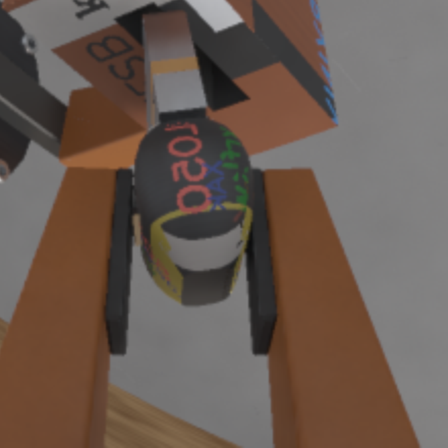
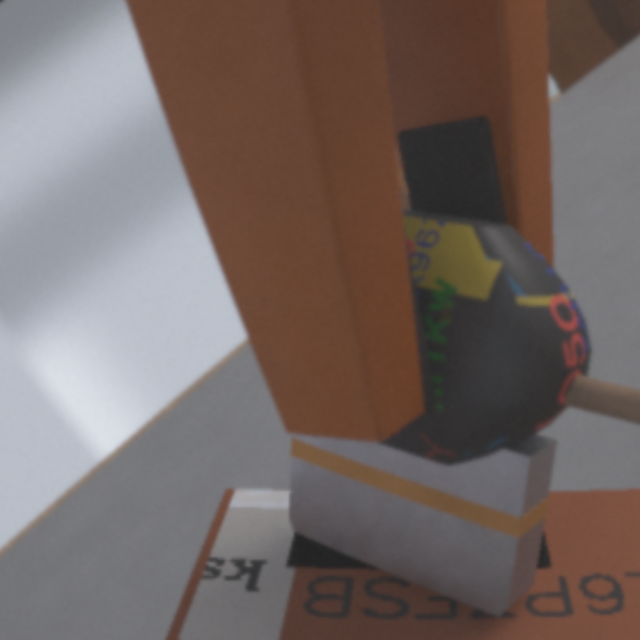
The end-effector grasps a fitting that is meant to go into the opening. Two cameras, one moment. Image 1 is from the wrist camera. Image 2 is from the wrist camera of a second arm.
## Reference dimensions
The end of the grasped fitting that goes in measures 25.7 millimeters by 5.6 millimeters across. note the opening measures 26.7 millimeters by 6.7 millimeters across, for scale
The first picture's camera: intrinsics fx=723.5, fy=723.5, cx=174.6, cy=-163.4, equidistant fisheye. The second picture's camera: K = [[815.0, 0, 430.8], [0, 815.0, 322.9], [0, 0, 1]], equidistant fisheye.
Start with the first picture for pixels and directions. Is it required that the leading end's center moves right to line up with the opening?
Yes
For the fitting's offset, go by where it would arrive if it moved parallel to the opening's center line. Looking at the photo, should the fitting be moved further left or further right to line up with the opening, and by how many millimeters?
Further right, 3.3 mm
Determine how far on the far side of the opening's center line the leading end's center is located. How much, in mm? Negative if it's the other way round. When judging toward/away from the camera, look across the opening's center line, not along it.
0.4
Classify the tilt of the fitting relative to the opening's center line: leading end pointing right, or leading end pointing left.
Left
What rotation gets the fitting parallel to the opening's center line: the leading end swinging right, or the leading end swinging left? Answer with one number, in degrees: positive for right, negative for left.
10
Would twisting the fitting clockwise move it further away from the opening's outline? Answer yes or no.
Yes
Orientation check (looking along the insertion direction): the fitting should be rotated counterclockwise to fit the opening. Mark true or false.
True
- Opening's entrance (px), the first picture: (186, 62)
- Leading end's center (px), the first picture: (163, 67)
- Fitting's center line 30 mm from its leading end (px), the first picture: (200, 259)
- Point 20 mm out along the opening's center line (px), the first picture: (186, 184)
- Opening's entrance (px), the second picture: (418, 550)
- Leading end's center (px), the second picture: (404, 562)
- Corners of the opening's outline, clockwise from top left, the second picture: (294, 530), (544, 530), (552, 568), (285, 567)
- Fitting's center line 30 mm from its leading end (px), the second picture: (433, 261)
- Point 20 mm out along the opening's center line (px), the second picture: (417, 373)
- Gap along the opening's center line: 0.7 mm
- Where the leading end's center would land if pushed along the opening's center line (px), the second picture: (404, 567)
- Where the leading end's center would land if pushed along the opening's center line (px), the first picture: (163, 63)
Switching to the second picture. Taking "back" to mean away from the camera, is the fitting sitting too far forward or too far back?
too far forward
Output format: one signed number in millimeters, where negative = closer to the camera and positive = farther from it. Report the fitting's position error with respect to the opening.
-2.9
